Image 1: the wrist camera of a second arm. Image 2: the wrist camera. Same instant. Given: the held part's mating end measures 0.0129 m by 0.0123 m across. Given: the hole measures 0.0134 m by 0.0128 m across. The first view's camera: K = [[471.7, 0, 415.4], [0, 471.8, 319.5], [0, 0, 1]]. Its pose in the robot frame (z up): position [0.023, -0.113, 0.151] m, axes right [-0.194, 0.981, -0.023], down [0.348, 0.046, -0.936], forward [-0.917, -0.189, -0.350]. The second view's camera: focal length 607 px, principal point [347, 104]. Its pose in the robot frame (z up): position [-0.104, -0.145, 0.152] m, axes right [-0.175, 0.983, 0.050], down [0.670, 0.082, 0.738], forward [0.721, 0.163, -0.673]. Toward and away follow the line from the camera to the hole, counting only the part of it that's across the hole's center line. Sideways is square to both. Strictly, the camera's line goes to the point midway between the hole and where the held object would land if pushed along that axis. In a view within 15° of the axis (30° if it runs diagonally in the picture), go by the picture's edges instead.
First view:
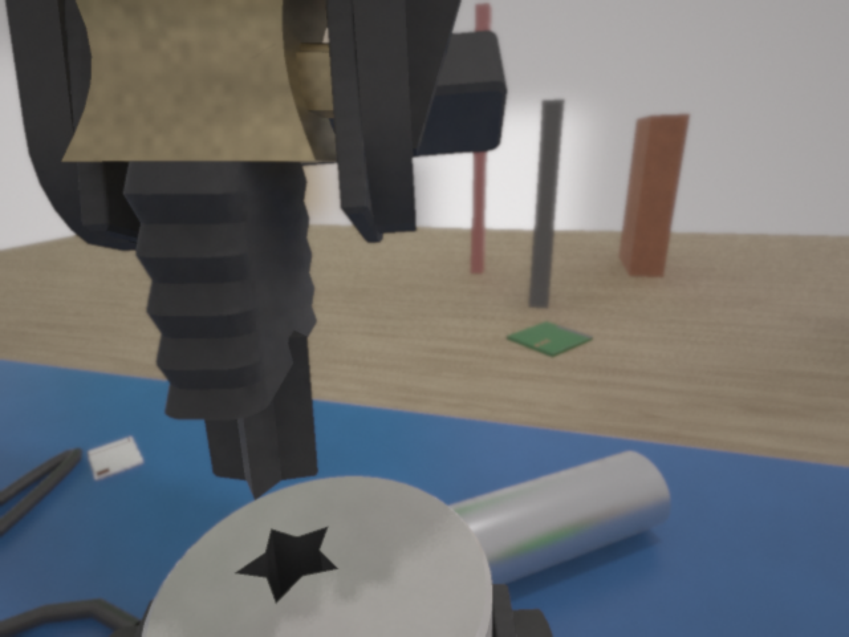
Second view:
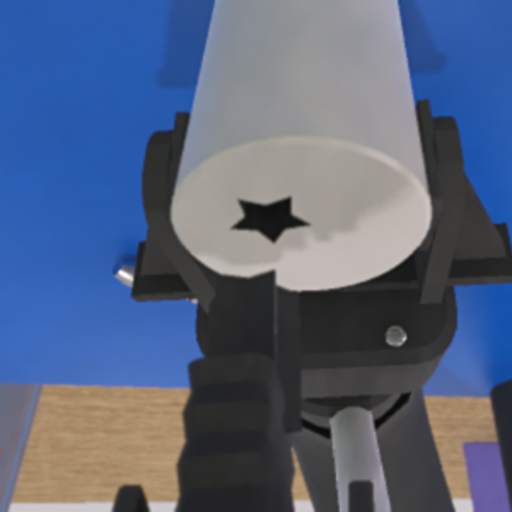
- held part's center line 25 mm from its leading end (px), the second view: [243, 495]

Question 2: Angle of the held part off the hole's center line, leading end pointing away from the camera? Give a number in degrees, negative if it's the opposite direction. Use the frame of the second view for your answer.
-0.8
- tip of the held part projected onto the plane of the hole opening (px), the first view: [283, 549]
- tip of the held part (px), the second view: [252, 289]
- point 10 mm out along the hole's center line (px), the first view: [281, 493]
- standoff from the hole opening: 13 mm
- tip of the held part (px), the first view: [270, 466]
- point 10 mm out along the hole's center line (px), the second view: [264, 276]

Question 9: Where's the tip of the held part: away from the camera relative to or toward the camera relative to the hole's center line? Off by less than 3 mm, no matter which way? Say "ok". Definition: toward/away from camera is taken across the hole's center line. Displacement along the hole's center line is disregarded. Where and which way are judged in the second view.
ok

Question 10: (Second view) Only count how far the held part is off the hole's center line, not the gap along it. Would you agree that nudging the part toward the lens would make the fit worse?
Yes

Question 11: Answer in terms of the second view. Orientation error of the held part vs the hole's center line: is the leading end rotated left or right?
left

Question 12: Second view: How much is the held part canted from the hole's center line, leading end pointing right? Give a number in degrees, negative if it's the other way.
-2.3
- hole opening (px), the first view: [290, 557]

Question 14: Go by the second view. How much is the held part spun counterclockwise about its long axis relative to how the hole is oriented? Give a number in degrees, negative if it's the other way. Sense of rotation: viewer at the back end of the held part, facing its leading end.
0.0
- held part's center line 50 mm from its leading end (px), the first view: [218, 11]
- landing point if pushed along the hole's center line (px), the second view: [258, 213]
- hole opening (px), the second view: [268, 219]
